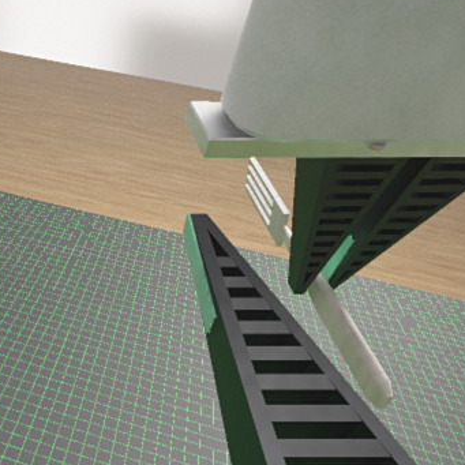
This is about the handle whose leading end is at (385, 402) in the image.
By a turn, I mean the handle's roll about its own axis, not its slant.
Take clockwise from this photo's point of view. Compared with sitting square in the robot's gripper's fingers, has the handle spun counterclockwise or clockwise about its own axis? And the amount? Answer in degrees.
13 degrees counterclockwise

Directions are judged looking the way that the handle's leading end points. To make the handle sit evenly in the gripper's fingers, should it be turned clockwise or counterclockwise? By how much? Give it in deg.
13 degrees counterclockwise

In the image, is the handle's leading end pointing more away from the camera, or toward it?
toward
